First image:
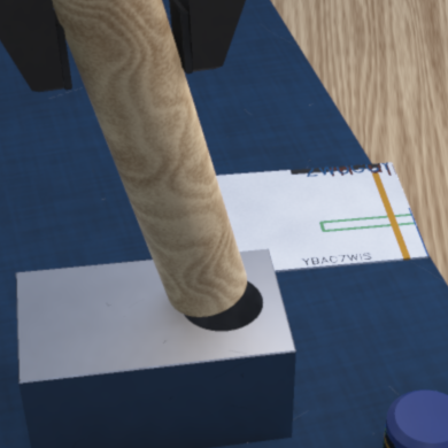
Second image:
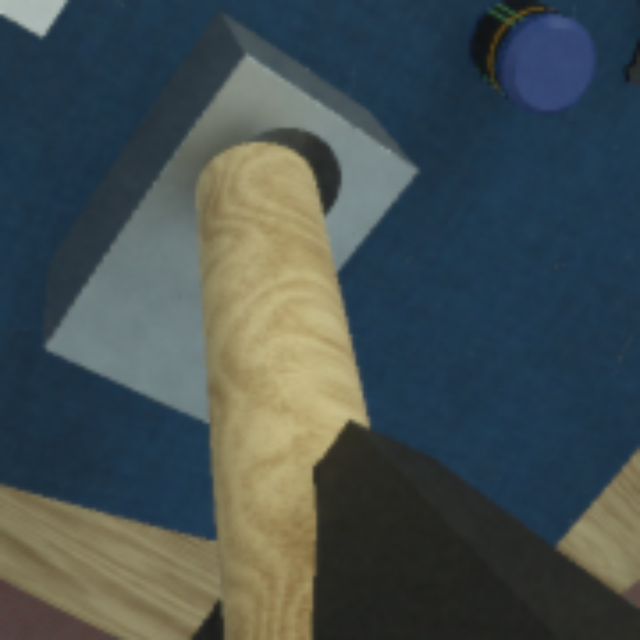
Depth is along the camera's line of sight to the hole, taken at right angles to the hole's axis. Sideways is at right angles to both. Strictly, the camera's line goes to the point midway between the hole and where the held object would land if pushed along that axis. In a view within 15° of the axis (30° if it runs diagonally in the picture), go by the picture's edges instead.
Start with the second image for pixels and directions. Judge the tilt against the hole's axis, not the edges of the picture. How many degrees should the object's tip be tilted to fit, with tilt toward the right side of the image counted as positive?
-9°
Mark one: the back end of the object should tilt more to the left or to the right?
right
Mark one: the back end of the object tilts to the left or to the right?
left
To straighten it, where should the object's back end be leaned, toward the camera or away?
It should be leaned toward the camera.
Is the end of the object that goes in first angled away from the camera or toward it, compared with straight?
toward
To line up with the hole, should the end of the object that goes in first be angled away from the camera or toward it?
away
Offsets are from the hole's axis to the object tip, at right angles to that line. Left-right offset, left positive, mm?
5 mm
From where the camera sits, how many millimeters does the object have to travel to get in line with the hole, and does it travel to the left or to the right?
5 mm, to the right
